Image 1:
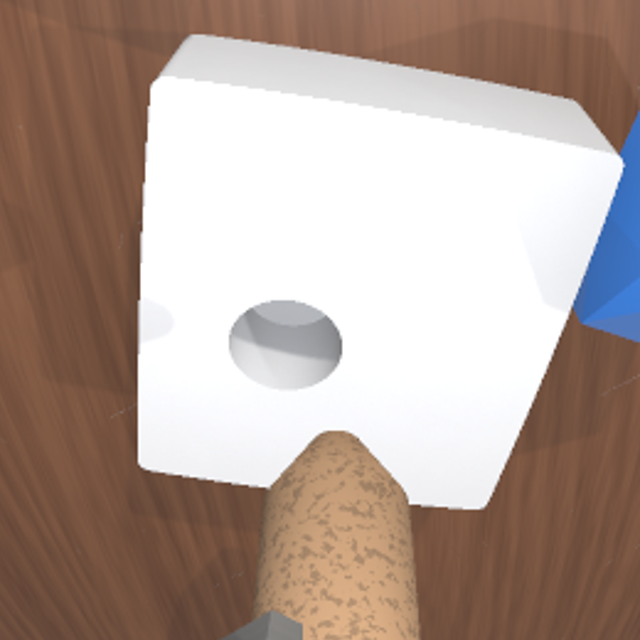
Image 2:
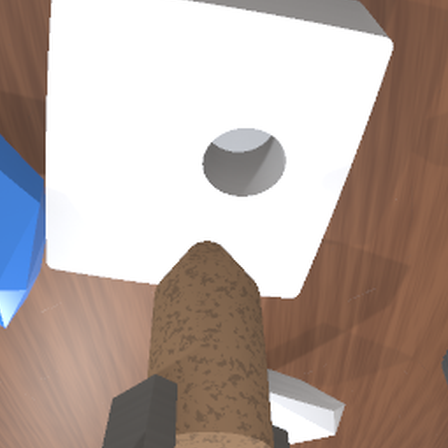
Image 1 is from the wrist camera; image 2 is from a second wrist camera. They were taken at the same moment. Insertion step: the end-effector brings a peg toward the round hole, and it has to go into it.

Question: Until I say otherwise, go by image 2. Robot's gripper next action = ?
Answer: Shift the peg 11.8 mm to the right and 2.8 mm toward the viewer. Then push it straight in.

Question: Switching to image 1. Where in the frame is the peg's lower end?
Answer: (336, 449)

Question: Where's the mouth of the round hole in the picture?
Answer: (285, 347)

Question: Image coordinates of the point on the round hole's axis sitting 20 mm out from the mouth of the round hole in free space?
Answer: (279, 407)

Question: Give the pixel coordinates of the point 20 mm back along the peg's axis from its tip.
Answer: (335, 534)

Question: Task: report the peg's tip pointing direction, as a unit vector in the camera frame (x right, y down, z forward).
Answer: [0.00, -0.52, 0.85]

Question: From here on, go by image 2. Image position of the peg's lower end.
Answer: (207, 254)

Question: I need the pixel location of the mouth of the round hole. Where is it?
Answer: (244, 163)

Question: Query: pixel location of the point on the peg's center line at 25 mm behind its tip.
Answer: (207, 332)

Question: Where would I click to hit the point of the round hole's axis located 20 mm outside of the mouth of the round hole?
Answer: (249, 205)

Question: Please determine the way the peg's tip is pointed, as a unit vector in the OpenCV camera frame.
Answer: [0.00, -0.52, 0.85]

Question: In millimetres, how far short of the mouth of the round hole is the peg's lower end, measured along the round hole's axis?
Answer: 35.3 mm

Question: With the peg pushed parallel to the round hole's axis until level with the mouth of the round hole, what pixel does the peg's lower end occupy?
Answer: (206, 173)

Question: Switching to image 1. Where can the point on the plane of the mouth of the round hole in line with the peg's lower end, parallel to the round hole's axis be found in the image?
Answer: (337, 334)

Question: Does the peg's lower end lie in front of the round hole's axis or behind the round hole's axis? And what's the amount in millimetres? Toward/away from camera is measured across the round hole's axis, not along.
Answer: 4.4 mm in front

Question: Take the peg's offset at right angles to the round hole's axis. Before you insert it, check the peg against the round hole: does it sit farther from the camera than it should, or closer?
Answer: Closer
